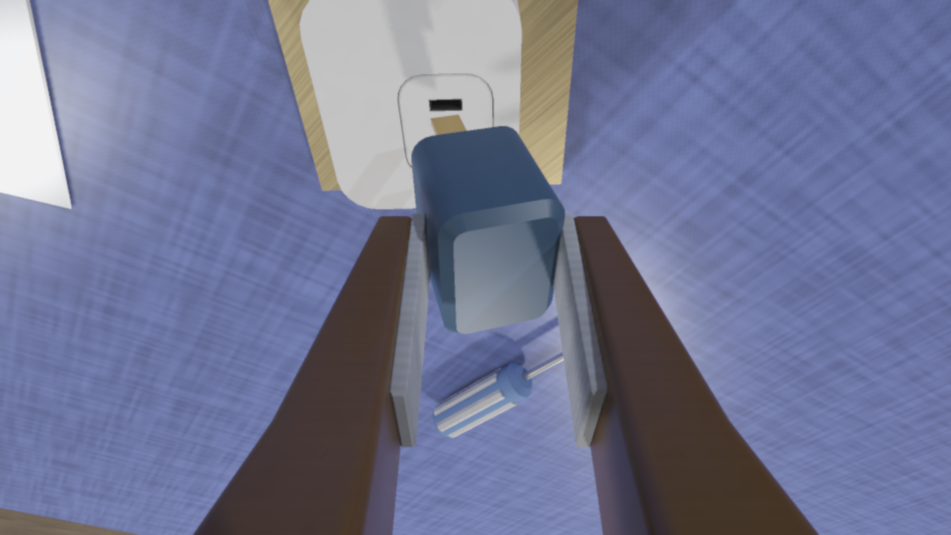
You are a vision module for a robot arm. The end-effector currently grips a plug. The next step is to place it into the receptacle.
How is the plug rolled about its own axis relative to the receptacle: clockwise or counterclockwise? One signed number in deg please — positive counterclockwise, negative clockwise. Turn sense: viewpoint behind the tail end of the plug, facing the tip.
-2
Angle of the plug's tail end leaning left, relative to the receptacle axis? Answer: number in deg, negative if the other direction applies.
-15
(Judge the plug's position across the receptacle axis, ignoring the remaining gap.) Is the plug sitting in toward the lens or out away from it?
in
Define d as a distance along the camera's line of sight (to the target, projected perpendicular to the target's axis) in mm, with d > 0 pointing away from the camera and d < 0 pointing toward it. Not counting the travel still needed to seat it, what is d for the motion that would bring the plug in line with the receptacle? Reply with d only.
2
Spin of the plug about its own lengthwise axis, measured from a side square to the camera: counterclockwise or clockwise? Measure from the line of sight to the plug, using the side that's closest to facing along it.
clockwise
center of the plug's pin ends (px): (445, 143)
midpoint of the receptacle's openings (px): (447, 129)
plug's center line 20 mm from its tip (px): (467, 195)
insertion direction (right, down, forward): [0.00, -0.70, 0.71]
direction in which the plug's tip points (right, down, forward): [-0.26, -0.68, 0.69]
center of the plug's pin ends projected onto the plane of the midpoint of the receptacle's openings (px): (447, 120)
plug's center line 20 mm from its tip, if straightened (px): (441, 197)
